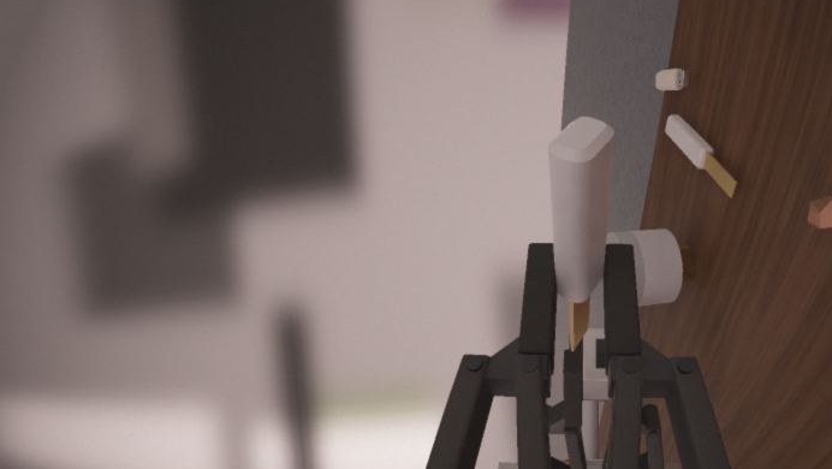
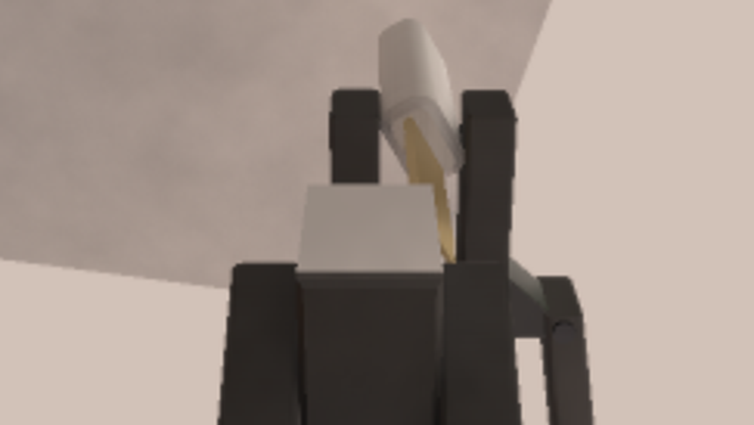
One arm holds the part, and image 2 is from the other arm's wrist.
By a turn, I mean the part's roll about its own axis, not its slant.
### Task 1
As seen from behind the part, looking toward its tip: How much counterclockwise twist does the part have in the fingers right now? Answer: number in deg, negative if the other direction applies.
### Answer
-29
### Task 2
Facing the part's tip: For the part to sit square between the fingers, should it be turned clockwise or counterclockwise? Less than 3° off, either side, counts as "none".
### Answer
clockwise
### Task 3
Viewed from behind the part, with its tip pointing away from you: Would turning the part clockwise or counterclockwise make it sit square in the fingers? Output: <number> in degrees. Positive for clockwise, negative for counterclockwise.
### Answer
-29
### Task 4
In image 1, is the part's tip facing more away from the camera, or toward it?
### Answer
away
